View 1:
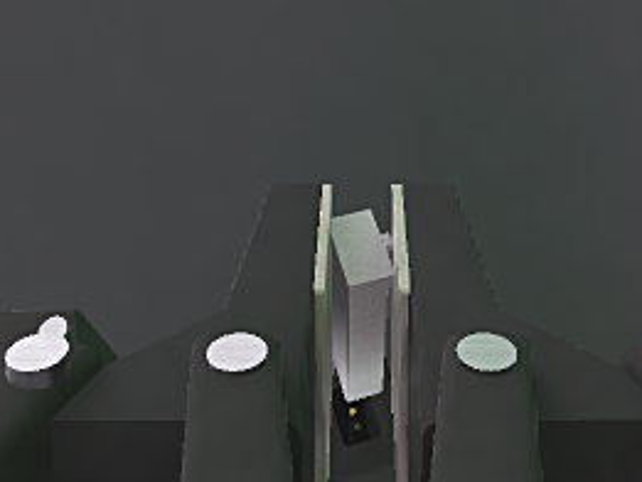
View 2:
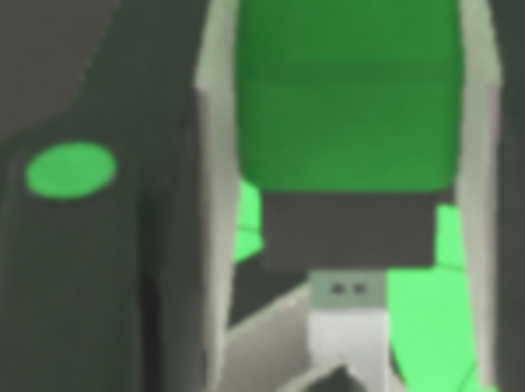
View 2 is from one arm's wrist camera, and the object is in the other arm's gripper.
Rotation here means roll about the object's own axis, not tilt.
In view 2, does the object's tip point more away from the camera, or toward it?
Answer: toward
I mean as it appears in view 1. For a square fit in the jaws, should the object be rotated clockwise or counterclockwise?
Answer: clockwise
